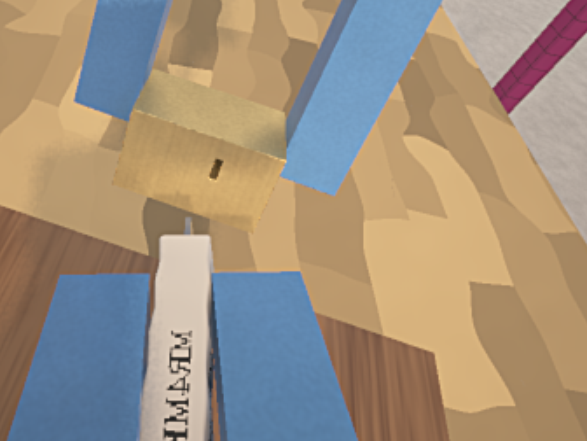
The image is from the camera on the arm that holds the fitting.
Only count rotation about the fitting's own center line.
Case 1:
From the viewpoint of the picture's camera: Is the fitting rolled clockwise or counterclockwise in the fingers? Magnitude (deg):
6 degrees counterclockwise
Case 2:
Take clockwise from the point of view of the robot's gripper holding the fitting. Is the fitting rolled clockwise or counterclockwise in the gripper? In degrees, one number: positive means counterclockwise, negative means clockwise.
6
